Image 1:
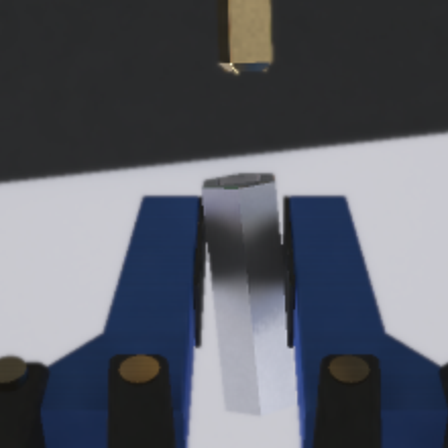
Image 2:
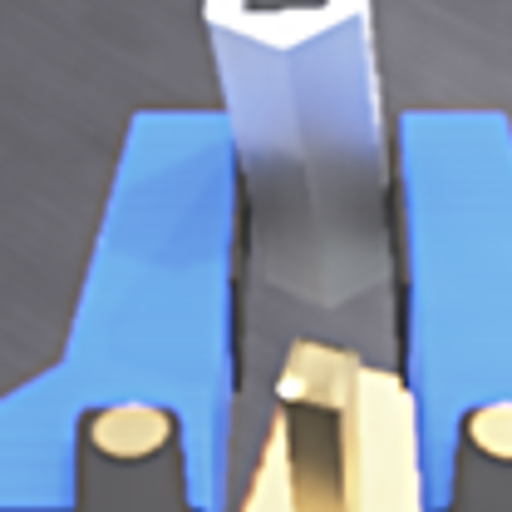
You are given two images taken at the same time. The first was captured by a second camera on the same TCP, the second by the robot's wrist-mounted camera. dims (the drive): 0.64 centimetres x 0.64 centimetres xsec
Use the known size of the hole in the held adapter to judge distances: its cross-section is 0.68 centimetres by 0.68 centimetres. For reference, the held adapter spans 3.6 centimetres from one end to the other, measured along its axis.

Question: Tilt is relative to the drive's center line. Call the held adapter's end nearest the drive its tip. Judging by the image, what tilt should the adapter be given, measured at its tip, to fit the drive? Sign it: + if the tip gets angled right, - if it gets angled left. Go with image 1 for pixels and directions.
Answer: 4°
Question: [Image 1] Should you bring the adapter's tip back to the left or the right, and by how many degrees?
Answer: The right, 4°
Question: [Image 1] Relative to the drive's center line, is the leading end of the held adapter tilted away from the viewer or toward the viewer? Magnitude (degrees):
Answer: toward, 1°
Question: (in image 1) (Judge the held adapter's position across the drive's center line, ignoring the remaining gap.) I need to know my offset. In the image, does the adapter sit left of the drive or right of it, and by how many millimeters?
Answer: Left of it, 2 mm
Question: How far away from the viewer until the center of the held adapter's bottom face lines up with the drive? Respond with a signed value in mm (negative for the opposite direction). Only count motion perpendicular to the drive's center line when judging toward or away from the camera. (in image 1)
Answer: -3
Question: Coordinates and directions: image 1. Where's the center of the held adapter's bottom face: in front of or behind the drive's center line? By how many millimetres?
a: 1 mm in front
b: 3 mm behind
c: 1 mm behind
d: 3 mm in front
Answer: b
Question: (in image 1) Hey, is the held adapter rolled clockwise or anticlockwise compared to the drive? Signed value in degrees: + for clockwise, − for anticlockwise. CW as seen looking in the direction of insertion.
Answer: -18
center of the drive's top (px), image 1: (245, 71)
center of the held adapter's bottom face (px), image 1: (238, 179)
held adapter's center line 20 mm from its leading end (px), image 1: (251, 305)
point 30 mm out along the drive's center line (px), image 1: (251, 271)
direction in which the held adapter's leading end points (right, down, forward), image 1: [-0.10, -0.98, -0.19]
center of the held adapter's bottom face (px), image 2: (330, 248)
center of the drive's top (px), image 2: (318, 365)
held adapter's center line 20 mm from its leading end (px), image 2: (307, 110)
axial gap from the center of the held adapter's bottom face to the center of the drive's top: 16 mm
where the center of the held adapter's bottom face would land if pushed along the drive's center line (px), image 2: (334, 338)
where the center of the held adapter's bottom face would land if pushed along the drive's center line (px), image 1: (235, 71)
